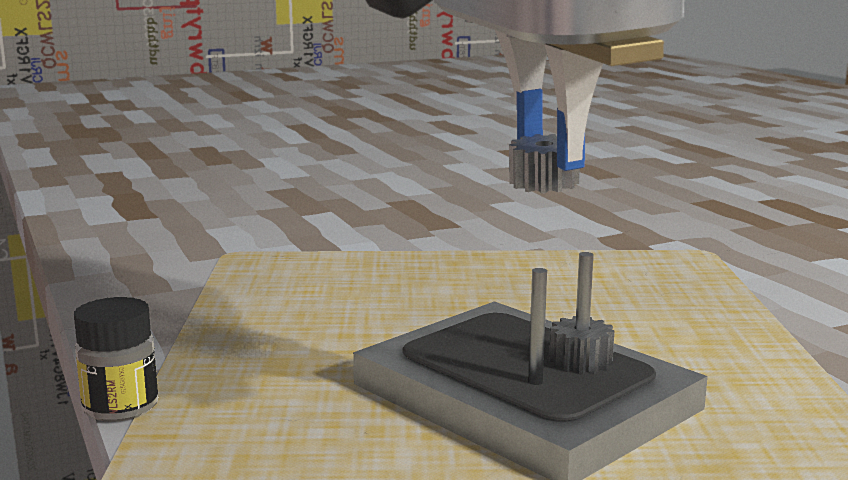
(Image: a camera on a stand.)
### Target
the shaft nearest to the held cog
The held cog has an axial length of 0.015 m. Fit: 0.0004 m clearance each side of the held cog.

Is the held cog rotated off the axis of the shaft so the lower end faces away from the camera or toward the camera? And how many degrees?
4.6° away
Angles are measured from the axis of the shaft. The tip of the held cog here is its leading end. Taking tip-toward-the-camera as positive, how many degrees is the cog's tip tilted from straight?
-4.6 degrees
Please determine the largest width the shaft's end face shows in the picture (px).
15
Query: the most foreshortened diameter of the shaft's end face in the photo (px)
5
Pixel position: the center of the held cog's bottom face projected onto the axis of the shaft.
[543, 182]
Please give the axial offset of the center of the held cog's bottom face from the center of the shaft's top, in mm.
34.6
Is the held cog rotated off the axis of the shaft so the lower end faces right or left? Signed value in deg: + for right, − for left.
2.3
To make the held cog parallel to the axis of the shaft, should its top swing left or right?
Right
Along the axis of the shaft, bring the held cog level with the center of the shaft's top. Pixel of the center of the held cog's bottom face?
[541, 269]
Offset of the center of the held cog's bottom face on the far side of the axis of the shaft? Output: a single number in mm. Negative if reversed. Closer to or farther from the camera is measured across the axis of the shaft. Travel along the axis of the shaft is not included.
1.0
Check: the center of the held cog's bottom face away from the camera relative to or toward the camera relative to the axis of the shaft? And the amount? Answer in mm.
1.0 mm away
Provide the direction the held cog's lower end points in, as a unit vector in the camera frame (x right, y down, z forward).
[0.05, 0.93, 0.37]
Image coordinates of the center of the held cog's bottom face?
[544, 181]
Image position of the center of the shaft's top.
[539, 270]
